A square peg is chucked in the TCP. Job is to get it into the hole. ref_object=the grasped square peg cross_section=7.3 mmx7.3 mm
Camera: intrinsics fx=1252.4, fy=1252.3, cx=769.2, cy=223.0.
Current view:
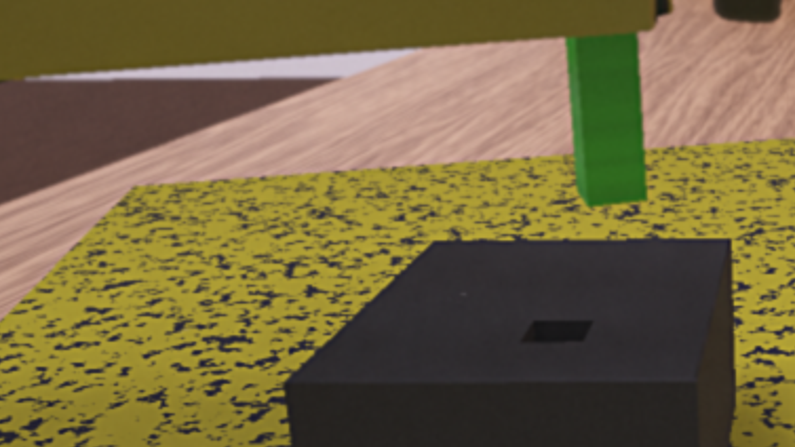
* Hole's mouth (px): (557, 330)
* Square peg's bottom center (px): (611, 196)
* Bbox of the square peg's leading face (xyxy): [576, 185, 647, 208]
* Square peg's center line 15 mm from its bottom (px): (603, 75)
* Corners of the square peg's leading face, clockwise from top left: (576, 192), (634, 185), (647, 201), (587, 208)
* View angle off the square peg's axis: 74°
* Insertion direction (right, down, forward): [0.02, 0.96, 0.27]
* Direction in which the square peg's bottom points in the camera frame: [0.03, 0.95, 0.30]
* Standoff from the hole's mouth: 20.3 mm
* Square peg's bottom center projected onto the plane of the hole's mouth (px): (620, 352)

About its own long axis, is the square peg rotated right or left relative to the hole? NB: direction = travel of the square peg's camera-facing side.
Right

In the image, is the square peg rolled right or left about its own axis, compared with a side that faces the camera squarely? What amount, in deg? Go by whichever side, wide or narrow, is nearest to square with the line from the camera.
Right, 11°

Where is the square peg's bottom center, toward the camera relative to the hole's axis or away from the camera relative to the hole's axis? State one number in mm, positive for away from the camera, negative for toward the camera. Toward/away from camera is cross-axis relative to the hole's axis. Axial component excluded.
-9.6

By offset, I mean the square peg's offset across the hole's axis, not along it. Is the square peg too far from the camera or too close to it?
Too close to the camera, by 9.6 mm.

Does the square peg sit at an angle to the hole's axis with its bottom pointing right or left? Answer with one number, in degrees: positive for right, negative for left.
1

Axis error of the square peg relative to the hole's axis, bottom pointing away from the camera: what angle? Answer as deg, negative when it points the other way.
2

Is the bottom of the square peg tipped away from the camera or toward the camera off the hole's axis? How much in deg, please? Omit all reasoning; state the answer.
Away, 2°
